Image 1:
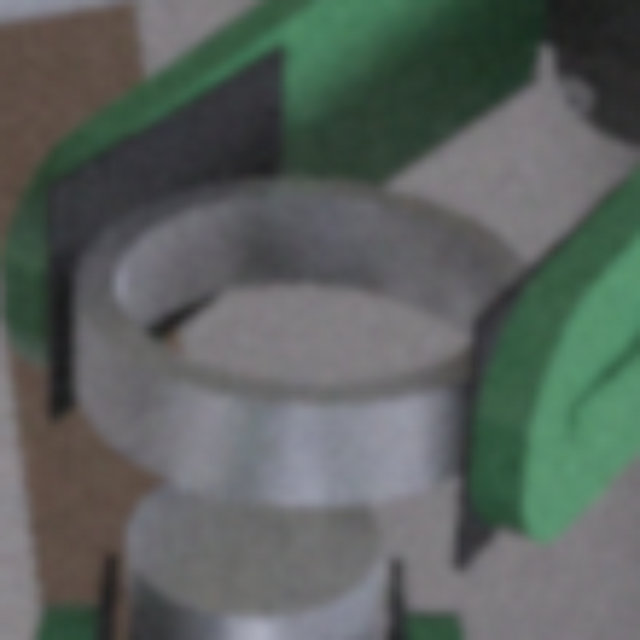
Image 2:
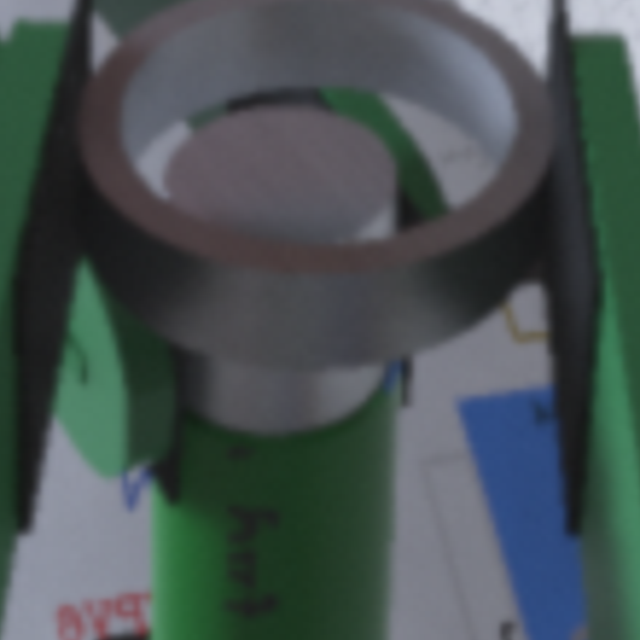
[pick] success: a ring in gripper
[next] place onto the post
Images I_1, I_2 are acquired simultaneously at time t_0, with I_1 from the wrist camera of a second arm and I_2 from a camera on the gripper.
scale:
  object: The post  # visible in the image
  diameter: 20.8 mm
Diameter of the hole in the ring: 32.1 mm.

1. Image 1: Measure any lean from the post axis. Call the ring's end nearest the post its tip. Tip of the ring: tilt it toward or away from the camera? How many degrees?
Away, 2°

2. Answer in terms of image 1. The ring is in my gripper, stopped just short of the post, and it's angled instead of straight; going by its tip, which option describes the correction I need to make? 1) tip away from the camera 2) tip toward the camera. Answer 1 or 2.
1

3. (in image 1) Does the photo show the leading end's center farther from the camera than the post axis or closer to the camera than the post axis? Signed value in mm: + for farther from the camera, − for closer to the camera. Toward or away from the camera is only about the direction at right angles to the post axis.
12.9

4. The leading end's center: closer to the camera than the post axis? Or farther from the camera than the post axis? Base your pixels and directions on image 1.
farther

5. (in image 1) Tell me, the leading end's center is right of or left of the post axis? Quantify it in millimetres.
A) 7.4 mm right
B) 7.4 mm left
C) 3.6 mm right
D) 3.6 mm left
C

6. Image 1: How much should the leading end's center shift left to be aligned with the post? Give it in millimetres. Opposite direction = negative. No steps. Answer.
3.6

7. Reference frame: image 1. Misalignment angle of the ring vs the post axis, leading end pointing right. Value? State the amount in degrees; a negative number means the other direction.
0

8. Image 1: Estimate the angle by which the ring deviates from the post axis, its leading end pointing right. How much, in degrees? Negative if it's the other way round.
0
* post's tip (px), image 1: x=255, y=536
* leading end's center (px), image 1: x=304, y=377
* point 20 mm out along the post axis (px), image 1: x=262, y=326
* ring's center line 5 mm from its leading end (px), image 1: x=306, y=326
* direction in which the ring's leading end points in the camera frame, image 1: [-0.06, 0.92, 0.39]
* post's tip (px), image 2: x=280, y=176
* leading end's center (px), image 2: x=315, y=204
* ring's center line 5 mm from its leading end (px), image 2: x=317, y=154
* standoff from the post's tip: 7.0 mm
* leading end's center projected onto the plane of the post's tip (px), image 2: x=313, y=273
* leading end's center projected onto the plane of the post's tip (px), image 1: x=301, y=445

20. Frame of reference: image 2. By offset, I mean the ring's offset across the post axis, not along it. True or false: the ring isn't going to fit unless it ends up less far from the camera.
False

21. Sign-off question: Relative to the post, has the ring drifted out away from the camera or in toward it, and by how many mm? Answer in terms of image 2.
In toward the camera, 13.0 mm
